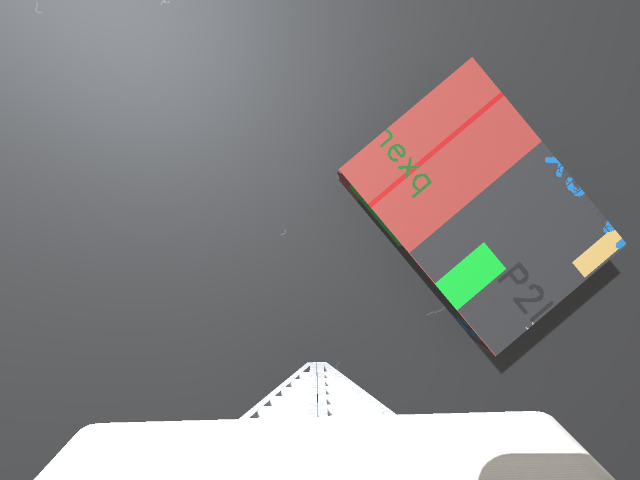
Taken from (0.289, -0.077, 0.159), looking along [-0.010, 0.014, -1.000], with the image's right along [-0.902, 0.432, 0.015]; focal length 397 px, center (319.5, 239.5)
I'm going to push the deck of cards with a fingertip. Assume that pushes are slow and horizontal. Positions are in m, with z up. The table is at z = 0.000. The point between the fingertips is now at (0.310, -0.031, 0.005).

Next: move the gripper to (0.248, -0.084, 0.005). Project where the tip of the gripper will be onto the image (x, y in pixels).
(402, 176)

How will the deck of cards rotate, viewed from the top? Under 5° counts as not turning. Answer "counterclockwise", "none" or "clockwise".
clockwise
